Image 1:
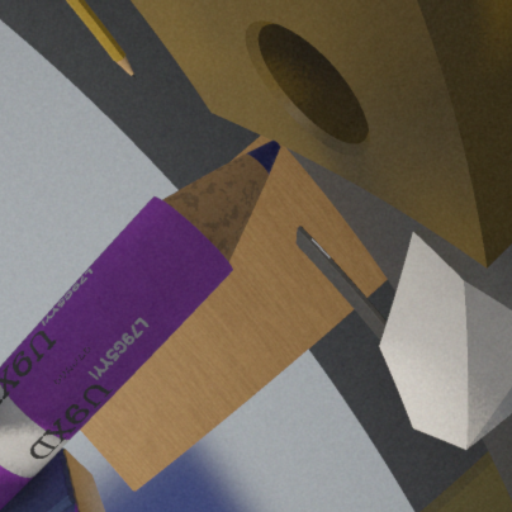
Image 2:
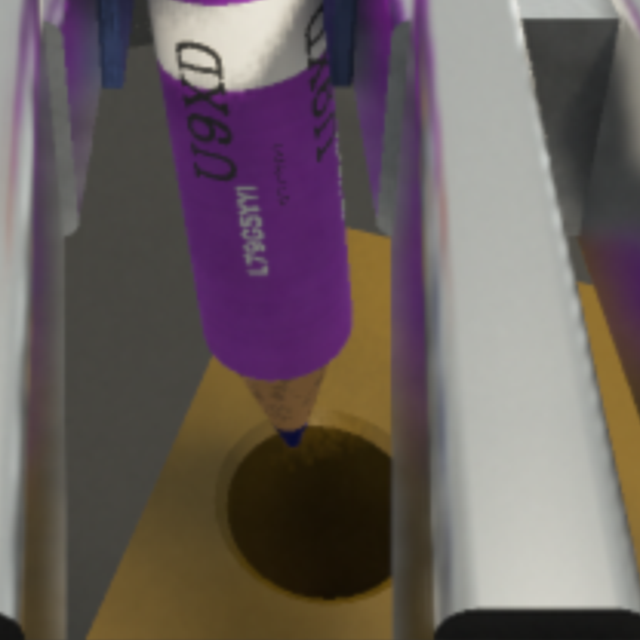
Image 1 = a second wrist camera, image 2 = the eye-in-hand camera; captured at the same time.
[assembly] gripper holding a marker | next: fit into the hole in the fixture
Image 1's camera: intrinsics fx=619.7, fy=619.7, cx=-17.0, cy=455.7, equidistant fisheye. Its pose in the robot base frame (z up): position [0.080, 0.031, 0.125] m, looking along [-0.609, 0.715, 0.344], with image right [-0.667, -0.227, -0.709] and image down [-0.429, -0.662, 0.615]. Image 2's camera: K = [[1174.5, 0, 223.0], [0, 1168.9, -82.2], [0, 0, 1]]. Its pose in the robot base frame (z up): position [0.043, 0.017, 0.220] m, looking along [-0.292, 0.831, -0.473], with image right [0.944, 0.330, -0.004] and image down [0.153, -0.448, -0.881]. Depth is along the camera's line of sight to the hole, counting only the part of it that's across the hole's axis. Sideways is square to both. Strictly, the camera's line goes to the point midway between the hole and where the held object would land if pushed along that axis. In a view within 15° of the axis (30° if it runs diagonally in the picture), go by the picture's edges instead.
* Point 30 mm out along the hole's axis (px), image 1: (182, 194)
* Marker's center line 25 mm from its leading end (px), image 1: (182, 245)
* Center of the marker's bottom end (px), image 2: (292, 441)
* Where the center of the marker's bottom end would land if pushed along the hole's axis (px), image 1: (317, 108)
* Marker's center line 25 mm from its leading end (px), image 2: (275, 301)
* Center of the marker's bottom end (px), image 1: (276, 143)

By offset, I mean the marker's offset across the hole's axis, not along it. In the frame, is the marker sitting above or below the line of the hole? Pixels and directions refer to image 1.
Below

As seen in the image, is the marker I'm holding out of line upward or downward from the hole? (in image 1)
downward
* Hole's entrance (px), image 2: (321, 498)
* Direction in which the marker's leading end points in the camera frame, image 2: [0.11, 0.88, 0.46]
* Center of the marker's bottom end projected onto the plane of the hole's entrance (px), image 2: (291, 494)
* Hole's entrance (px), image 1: (306, 89)

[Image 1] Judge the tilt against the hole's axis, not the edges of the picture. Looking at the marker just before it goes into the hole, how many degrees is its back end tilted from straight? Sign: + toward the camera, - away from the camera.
-2°

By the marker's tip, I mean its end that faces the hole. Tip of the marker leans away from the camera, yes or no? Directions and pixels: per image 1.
No

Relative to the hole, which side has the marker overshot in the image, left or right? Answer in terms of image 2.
Left

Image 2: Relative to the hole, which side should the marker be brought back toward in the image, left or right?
Right
